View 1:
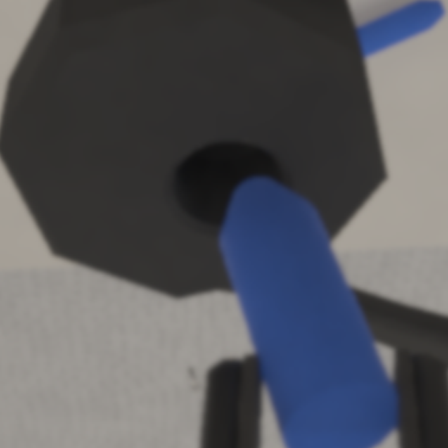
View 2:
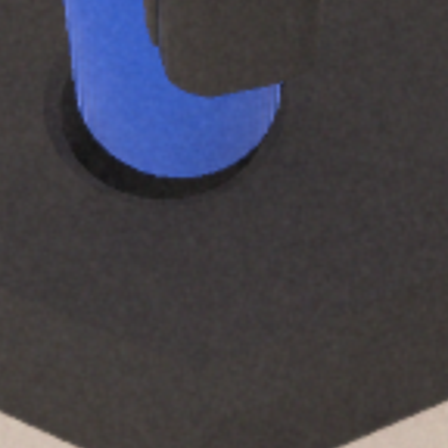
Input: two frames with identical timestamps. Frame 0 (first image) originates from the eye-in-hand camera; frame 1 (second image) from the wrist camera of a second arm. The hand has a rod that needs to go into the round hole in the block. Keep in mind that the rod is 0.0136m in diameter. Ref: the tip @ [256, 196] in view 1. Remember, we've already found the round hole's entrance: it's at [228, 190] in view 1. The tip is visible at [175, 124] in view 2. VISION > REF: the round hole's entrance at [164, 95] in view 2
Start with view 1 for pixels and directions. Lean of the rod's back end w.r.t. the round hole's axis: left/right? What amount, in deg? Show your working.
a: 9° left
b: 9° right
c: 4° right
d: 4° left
Tip at [256, 196]
30 mm back along its center line: [315, 354]
If it were straight, that would be at [275, 363]
The difference has a component of 41.1 px right
At about 8.55 px/mm, that's 41.1 / 8.55 = 4.8 mm
Its back end leans asin(4.8 / 30) = 9° that way, so its tip points left
So: b
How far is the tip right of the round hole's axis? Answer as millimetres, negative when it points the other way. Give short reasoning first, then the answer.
Tip at [256, 196], round hole at [228, 190]
Gap along the axis ≈ 1.9 mm
Pushed straight in, it lands at [255, 187]
Its miss has a component of 26.7 px right
Scale that way ≈ 7.11 px/mm
Offset = 26.7 / 7.11 = 3.8 mm
So: 3.8
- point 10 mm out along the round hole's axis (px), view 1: [232, 239]
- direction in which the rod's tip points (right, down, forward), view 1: [-0.23, -0.64, 0.73]
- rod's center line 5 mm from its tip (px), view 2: [176, 96]
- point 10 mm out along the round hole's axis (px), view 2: [158, 17]
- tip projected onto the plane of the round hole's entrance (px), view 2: [176, 138]
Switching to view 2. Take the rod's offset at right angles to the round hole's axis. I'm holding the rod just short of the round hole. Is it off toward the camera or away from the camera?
It's off toward the camera.
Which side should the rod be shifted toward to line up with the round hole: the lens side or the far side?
the far side
